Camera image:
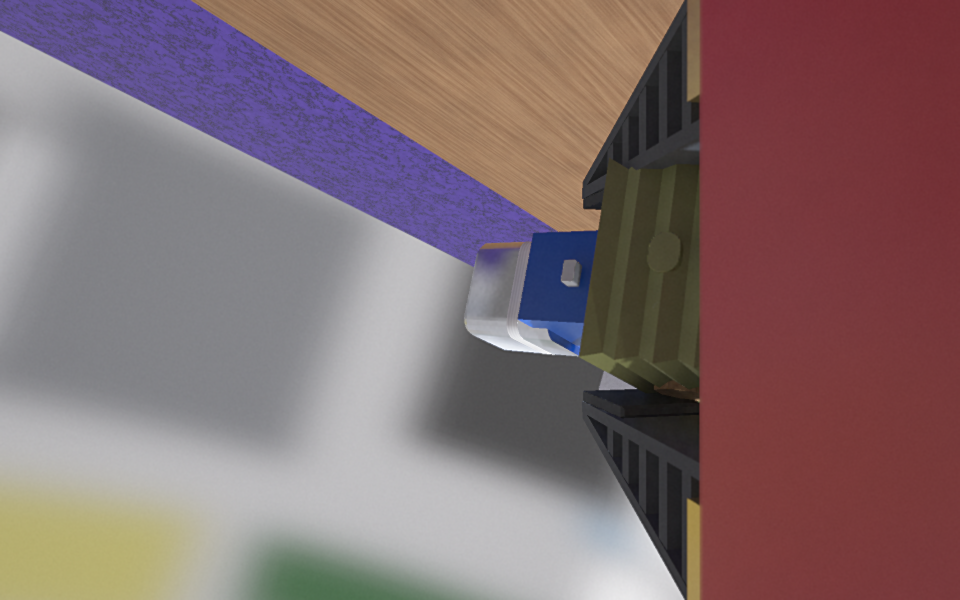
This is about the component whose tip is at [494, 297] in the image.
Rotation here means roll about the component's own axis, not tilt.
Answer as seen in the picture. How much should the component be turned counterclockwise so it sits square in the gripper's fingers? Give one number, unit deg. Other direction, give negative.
17
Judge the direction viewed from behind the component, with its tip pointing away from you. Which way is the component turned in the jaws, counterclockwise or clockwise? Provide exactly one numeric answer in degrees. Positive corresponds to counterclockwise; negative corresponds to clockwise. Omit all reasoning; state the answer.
-17
